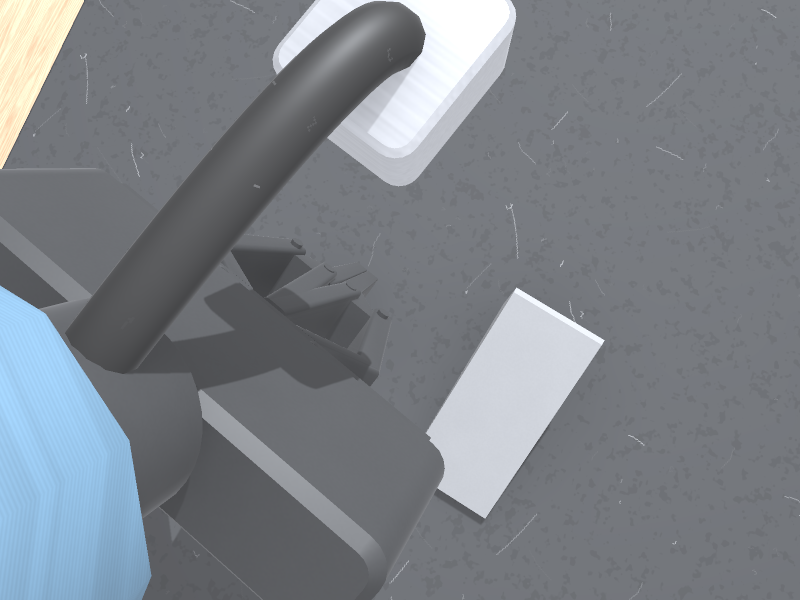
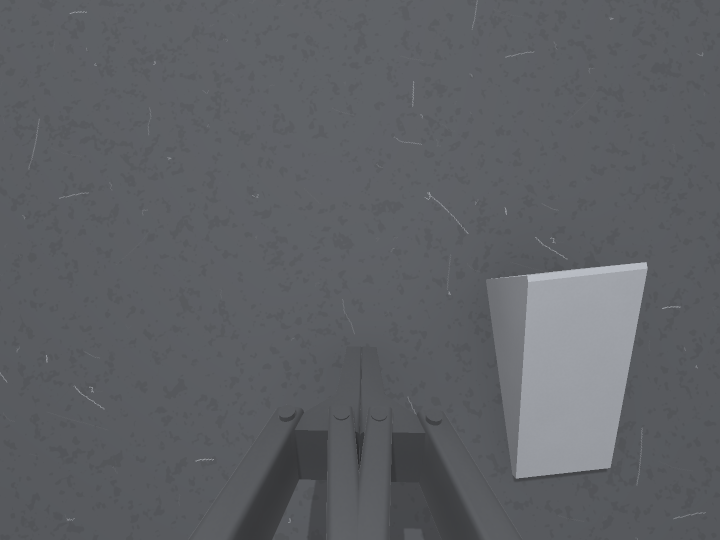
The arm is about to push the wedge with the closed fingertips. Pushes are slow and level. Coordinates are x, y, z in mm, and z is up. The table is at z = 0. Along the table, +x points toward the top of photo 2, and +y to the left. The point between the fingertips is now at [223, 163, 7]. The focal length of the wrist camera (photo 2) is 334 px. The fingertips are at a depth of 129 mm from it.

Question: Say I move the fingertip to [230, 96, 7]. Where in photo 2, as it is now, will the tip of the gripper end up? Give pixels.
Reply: [535, 349]

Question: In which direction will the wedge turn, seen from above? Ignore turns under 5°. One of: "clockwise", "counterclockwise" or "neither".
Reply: neither
